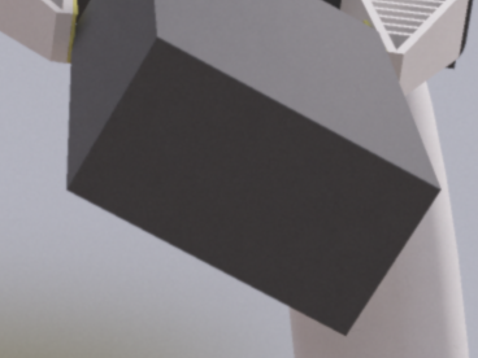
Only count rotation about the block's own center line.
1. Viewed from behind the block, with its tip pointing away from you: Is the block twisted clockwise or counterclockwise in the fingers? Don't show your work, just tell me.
counterclockwise
